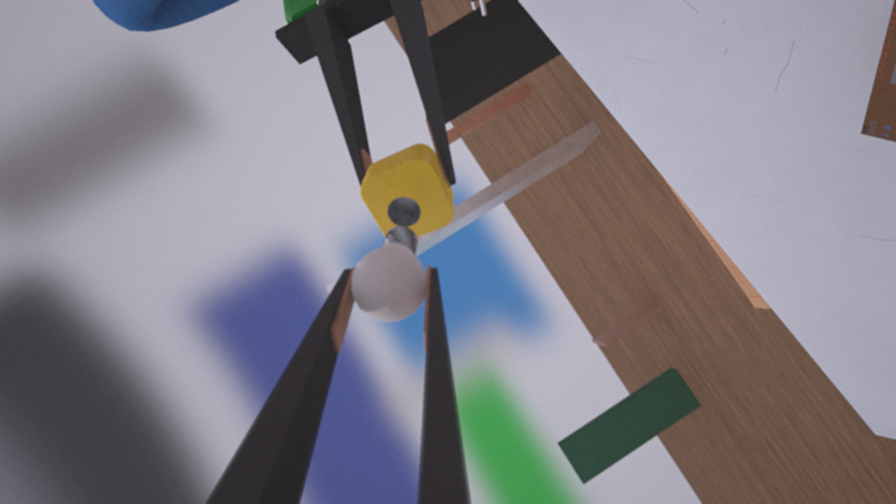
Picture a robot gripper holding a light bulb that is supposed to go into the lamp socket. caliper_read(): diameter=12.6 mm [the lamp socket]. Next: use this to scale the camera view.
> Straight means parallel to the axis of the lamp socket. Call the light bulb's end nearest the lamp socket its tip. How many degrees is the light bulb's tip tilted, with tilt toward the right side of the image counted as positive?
3°
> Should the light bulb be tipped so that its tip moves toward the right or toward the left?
Its tip should move toward the left.
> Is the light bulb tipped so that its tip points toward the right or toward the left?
Its tip points toward the right.
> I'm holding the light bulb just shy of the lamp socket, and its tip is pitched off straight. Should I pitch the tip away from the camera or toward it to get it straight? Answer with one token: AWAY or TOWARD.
AWAY
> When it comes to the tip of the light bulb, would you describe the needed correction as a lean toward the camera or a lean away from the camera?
Away
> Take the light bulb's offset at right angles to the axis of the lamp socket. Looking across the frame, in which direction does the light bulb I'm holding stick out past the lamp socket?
To the right.
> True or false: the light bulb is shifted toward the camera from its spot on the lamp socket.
False
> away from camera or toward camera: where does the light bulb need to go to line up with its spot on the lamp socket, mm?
toward camera, 4 mm
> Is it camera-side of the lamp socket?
No.
